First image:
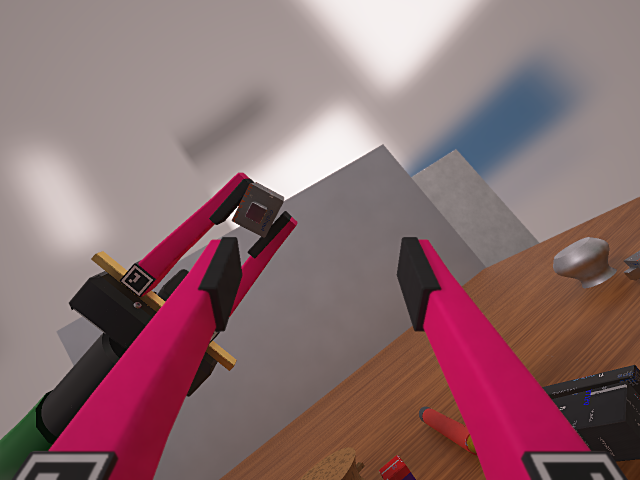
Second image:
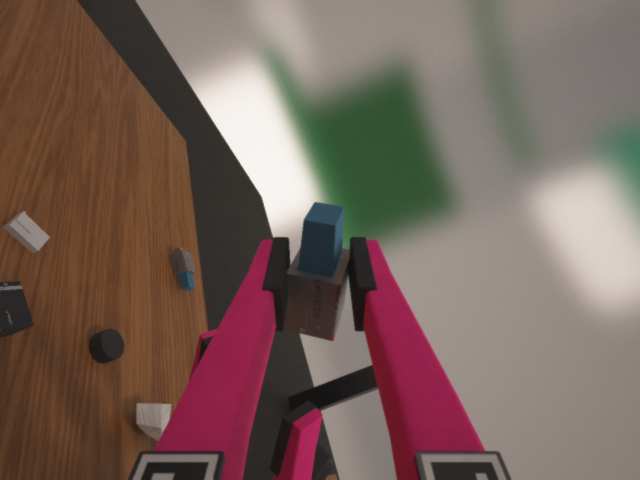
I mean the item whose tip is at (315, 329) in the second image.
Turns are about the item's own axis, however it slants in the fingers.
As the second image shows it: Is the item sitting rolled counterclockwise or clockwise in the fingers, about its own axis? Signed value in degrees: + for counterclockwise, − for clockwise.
-14
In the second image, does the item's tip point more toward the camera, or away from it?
away
